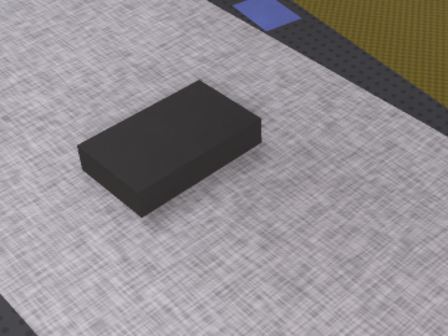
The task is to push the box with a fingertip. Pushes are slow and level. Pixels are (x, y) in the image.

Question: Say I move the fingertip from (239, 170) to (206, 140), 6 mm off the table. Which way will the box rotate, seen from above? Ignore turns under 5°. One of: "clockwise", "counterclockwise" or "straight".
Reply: counterclockwise
